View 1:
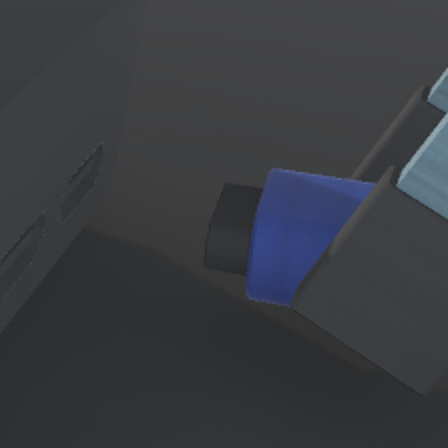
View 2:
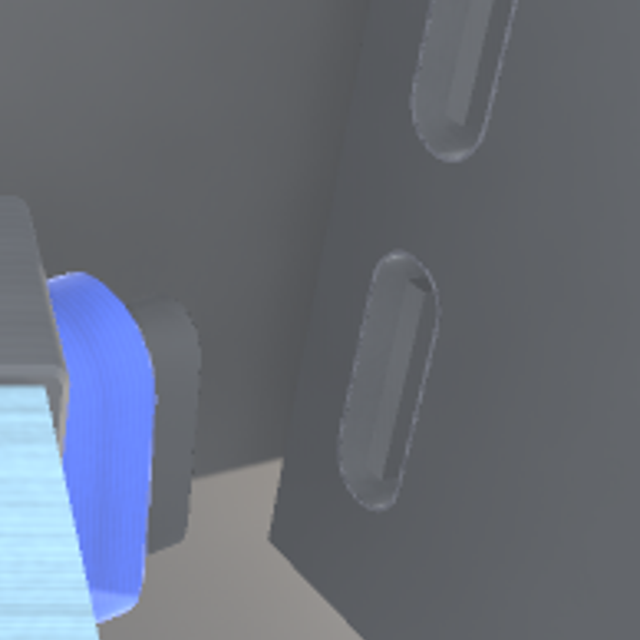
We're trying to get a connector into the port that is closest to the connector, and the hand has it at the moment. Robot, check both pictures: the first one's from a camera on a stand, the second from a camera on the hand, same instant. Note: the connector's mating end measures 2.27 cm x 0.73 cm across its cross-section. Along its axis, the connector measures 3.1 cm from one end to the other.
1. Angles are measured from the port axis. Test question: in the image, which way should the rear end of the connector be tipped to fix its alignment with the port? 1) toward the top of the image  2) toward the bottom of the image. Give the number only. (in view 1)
2

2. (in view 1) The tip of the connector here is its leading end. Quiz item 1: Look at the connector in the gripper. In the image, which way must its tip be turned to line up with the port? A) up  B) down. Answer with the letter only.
A

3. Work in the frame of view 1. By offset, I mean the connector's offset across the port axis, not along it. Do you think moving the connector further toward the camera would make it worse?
Yes

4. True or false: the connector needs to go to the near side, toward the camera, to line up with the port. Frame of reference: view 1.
False
